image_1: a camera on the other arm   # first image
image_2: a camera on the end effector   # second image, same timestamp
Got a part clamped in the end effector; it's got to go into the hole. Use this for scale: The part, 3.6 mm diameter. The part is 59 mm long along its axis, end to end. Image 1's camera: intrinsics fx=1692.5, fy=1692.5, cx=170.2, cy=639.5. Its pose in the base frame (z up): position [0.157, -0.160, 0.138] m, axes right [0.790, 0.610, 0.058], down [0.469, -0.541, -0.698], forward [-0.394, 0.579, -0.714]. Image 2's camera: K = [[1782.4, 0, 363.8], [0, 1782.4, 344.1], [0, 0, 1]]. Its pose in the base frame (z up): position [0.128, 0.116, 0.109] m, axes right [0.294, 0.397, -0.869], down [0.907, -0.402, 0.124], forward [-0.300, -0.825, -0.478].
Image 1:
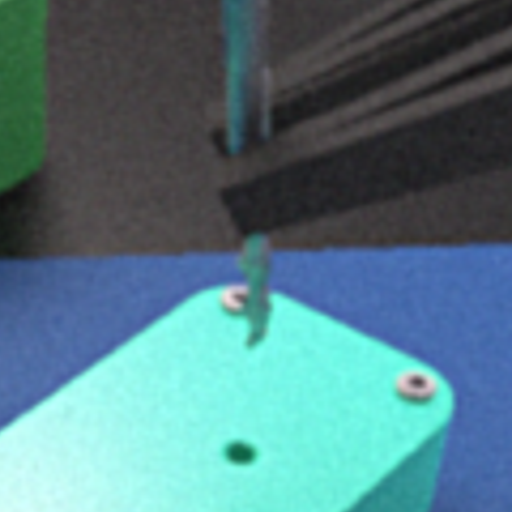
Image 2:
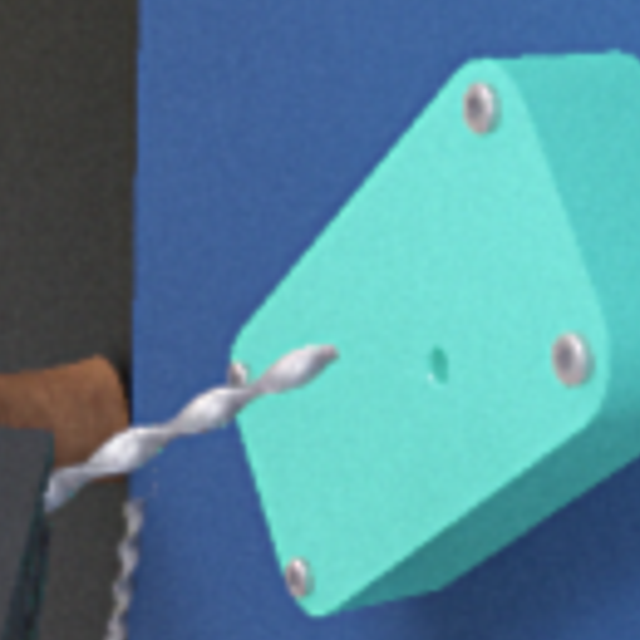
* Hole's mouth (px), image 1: [240, 452]
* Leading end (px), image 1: [256, 337]
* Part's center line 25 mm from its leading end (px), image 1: [251, 210]
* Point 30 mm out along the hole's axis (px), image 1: [266, 221]
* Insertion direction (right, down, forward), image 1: [-0.06, 0.70, 0.71]
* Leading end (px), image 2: [335, 351]
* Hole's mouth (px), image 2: [437, 367]
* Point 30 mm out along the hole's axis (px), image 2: [167, 408]
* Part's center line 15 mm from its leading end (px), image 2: [196, 418]
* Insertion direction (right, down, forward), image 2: [0.87, -0.12, 0.48]
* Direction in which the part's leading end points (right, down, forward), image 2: [0.89, -0.43, 0.14]
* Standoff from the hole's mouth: 13 mm
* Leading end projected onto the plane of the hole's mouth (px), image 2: [447, 335]
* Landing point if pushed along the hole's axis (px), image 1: [246, 429]
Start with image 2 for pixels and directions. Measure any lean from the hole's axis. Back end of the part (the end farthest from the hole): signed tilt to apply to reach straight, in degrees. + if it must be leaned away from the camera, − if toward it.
-21°
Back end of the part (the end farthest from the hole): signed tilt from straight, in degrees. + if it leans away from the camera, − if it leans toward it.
21°
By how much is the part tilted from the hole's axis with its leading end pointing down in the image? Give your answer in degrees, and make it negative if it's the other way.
-17
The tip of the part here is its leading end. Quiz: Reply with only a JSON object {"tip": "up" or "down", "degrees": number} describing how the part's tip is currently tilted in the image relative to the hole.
{"tip": "up", "degrees": 17}
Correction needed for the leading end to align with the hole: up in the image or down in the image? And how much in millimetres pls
3 mm down
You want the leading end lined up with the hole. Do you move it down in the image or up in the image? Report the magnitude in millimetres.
3 mm down
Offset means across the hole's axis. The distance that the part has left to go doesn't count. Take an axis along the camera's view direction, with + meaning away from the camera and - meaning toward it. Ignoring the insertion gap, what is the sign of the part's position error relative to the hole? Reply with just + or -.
-
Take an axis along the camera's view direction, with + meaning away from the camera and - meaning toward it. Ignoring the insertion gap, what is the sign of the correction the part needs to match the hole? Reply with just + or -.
+
